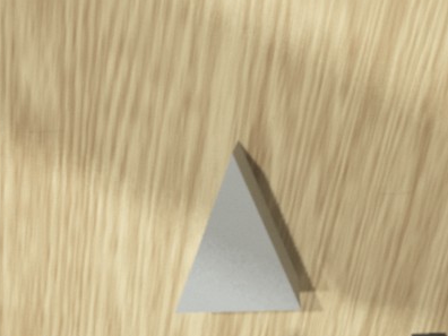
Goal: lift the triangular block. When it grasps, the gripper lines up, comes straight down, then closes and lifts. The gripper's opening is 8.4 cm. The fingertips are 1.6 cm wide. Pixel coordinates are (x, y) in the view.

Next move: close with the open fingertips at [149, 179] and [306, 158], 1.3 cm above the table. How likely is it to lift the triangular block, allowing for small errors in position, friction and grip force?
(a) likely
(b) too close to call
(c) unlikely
a
